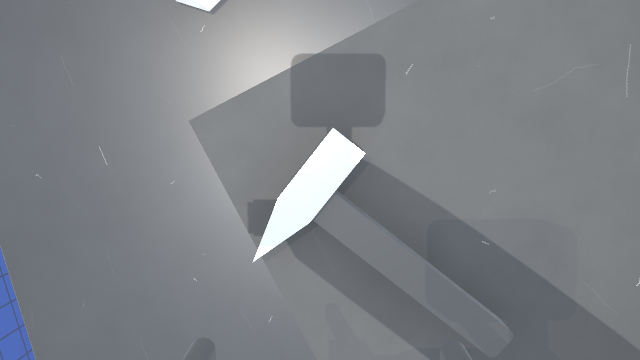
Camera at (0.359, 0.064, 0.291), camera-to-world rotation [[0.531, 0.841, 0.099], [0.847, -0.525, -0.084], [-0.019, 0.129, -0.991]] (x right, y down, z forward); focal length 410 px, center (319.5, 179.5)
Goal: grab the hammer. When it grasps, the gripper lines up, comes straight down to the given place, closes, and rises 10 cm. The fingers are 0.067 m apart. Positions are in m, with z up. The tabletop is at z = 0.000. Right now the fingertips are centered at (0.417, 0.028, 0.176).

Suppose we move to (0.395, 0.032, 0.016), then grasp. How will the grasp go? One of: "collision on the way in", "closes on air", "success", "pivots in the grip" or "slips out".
success
